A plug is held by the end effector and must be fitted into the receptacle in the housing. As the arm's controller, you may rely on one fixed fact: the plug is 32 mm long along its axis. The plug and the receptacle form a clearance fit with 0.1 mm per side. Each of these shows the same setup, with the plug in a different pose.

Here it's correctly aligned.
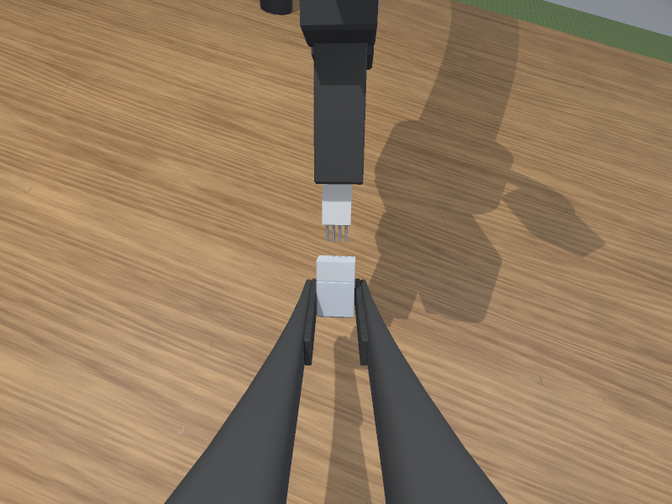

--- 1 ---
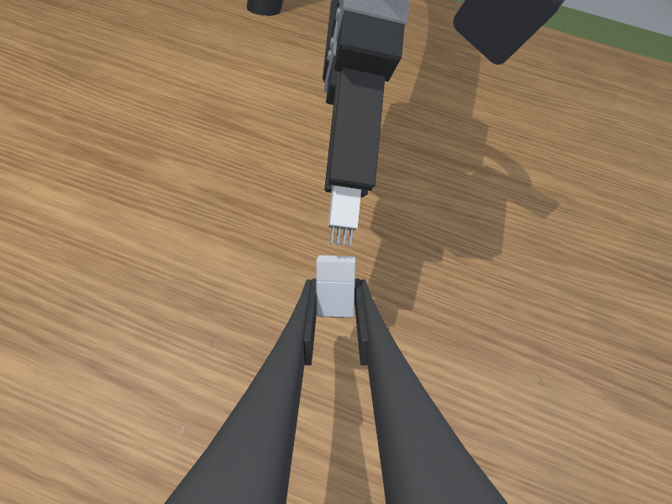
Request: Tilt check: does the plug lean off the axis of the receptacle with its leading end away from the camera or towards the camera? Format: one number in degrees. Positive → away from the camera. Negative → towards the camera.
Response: -19
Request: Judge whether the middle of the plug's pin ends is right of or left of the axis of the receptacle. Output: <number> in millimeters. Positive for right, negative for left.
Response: 1.7
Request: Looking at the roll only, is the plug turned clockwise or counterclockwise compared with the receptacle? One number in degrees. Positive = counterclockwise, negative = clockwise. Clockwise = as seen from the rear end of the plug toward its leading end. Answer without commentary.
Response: 12
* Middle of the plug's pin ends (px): (340, 245)
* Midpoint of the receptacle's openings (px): (336, 258)
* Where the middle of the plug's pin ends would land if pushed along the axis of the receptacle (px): (340, 260)
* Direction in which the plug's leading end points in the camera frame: [-0.10, 0.99, -0.10]

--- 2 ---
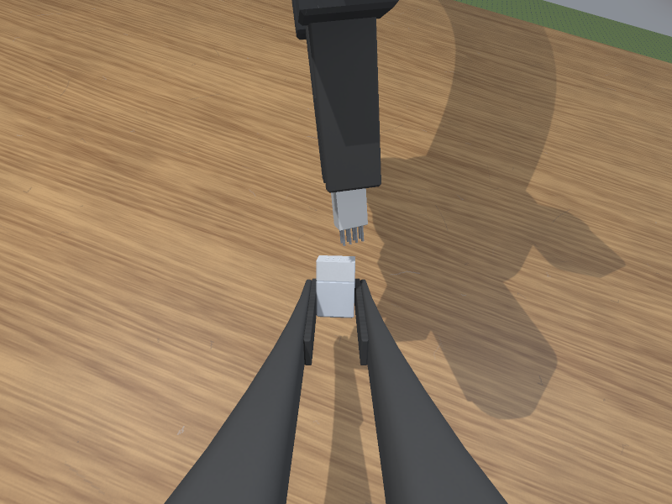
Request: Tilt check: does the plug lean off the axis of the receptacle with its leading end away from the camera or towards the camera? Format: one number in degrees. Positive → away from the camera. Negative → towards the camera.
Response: 14
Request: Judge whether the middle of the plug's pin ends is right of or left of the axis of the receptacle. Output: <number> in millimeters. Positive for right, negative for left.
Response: 6.2
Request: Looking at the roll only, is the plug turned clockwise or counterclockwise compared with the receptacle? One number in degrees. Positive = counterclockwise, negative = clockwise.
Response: 22
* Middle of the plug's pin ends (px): (352, 241)
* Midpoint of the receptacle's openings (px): (336, 258)
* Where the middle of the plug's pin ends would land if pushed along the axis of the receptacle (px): (351, 263)
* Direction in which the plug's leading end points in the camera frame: [0.10, 0.89, 0.46]

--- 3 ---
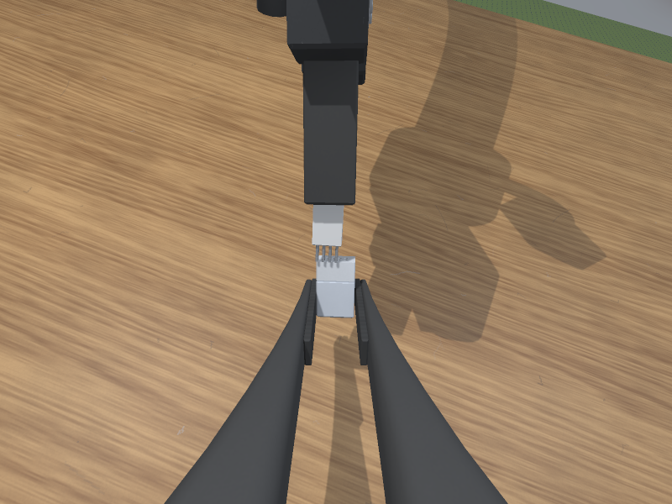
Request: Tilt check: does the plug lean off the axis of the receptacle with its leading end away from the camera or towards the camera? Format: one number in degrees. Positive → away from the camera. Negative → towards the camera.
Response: 1
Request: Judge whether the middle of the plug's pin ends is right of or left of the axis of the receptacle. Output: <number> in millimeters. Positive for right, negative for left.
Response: -4.0
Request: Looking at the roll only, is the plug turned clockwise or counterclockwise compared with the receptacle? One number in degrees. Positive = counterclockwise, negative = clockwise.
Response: 0
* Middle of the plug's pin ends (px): (326, 261)
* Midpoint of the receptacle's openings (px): (336, 258)
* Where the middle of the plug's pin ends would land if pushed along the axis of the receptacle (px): (326, 262)
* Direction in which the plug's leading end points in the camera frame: [-0.05, 0.97, 0.25]

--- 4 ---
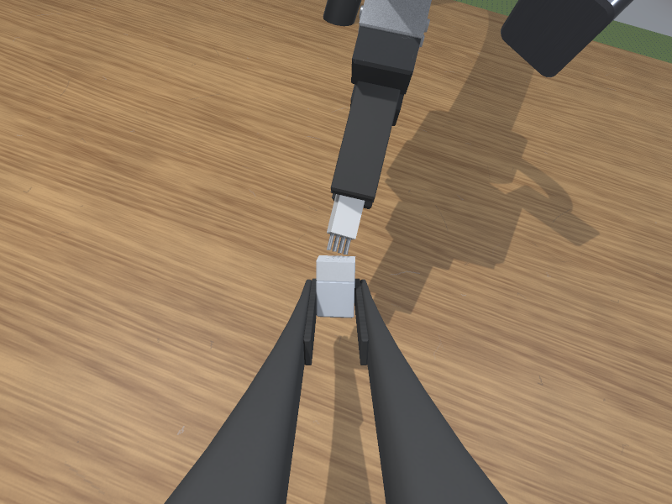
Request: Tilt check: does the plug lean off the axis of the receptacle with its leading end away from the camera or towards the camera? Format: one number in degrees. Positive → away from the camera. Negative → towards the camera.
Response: -17
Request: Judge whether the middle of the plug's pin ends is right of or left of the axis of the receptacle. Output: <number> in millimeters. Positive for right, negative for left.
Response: 0.2
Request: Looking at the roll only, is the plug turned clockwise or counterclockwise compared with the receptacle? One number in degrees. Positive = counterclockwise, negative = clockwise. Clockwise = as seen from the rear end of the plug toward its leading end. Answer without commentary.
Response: 21
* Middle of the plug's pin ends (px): (336, 252)
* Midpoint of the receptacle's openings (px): (336, 258)
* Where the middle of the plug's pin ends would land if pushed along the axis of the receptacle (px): (336, 257)
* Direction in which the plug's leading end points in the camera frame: [-0.24, 0.97, -0.07]

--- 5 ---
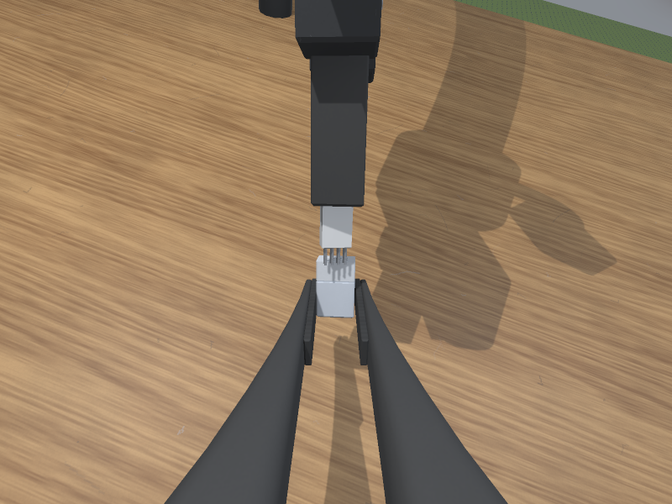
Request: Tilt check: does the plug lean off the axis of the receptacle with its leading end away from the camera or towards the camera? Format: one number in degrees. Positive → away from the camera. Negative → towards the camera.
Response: 1
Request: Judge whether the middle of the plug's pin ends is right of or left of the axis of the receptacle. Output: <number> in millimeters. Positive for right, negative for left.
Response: -0.6
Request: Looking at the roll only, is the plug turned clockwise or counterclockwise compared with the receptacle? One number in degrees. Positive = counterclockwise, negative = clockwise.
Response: 15
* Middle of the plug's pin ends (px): (334, 263)
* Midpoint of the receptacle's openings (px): (336, 258)
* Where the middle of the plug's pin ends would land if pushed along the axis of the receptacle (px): (334, 264)
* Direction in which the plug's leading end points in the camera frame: [-0.03, 0.97, 0.25]

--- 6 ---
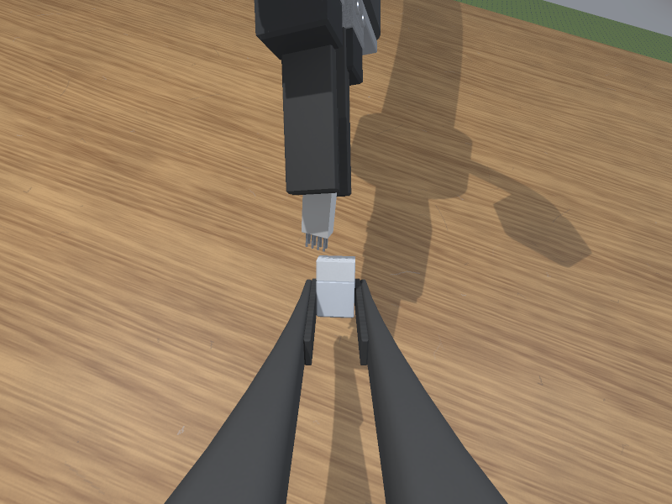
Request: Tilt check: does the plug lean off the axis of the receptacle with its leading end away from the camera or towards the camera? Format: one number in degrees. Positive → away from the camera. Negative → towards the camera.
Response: 19
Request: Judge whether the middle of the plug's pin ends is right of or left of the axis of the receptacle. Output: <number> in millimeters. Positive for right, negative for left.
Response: -8.3
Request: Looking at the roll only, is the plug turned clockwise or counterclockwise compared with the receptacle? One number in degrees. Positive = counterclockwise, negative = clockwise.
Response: -15
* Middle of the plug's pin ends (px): (316, 247)
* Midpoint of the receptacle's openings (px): (336, 258)
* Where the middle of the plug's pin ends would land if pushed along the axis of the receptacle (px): (316, 258)
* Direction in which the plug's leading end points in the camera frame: [-0.09, 0.84, 0.53]

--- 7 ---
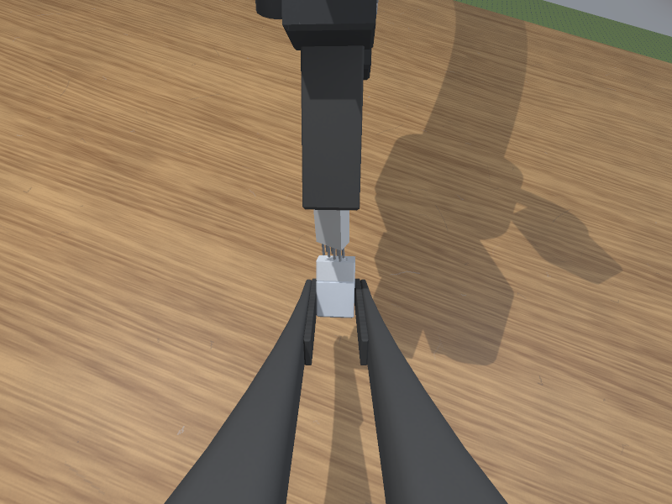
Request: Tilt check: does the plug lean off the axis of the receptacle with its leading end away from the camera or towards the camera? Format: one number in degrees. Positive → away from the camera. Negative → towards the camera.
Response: 27
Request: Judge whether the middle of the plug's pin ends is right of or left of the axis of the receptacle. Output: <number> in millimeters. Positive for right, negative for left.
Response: -1.2
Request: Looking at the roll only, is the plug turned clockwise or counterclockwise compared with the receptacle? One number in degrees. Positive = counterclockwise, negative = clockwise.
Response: -28
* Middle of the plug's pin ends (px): (333, 256)
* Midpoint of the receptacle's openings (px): (336, 258)
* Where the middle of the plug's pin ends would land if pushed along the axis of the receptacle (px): (333, 261)
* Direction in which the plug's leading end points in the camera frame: [0.03, 0.77, 0.64]
